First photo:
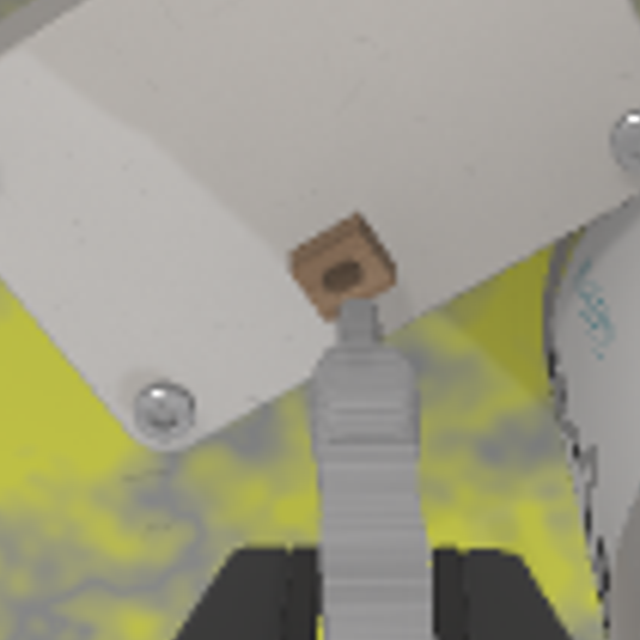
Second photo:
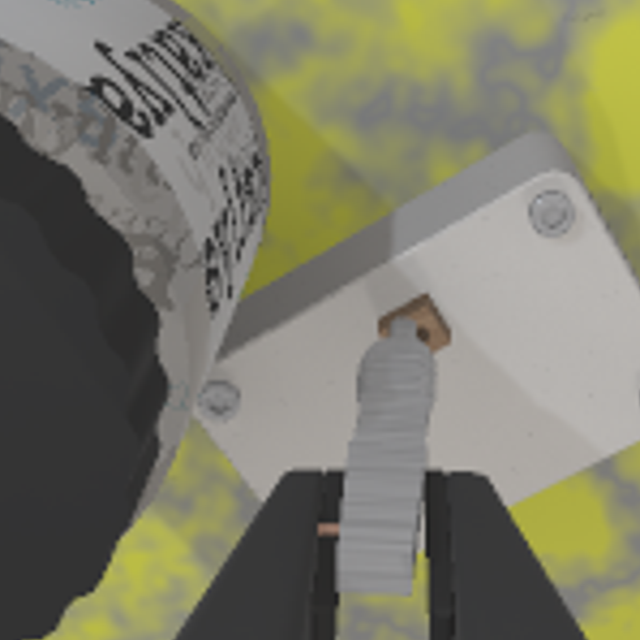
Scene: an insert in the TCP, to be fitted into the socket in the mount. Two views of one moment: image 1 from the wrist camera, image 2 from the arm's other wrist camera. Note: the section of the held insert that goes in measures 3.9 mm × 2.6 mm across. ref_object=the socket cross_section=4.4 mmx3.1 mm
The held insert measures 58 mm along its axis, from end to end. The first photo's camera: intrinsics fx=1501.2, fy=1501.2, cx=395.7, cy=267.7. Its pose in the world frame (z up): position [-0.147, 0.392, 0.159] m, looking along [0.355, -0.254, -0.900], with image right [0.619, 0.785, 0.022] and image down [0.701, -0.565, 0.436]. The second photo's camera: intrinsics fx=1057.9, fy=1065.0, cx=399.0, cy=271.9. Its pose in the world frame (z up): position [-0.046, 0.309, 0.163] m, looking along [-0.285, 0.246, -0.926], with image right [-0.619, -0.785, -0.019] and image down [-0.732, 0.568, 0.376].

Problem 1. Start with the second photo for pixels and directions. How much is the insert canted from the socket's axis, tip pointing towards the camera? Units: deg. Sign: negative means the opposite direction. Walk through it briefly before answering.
Tip at (403, 326)
50 mm back along its center line: (380, 525)
If it were straight, that would be at (396, 547)
The difference has a component of 21.1 px nearer to the camera
At about 8.72 px/mm, that's 21.1 / 8.72 = 2.4 mm
Its back end leans asin(2.4 / 50) = 3° that way, so its tip points further from the camera
So: -3

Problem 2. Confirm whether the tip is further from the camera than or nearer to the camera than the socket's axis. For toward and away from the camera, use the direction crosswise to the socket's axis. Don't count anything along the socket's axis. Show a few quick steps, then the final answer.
The second photo: tip at (403, 326), socket at (414, 338)
The first photo: tip at (358, 309), socket at (342, 278)
Let g be the gap along the axis, d the offset away from the second photo's camera, and s the offset to the right in the second photo
s ≈ -1.5 mm
In the second photo it looks -1.6 mm out along the axis: 0.43 g + 0.9 d + 0.01 s = -1.6
In the first photo it looks 3.0 mm out along the axis: 0.44 g - 0.9 d + 0.02 s = 3.0
Solving: g = 1.7 mm, d = -2.6 mm
So: Nearer

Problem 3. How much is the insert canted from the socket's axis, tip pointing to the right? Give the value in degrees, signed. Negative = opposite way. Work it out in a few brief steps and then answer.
Tip at (403, 326)
50 mm back along its center line: (380, 525)
If it were straight, that would be at (396, 547)
The difference has a component of 16.3 px to the left
At about 10.4 px/mm, that's 16.3 / 10.4 = 1.6 mm
Its back end leans asin(1.6 / 50) = 2° that way, so its tip points to the right
So: 2
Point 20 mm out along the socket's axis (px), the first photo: (340, 381)
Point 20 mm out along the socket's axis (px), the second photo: (413, 407)
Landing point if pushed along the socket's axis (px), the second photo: (403, 321)
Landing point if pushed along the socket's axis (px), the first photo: (358, 301)

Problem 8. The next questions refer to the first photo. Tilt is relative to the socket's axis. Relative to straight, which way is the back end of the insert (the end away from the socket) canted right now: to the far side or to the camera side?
Far side

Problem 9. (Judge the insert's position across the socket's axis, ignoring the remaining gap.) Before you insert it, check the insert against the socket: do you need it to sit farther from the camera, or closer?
Closer

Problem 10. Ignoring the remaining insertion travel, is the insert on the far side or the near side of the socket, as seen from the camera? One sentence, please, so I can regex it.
It is on the far side.
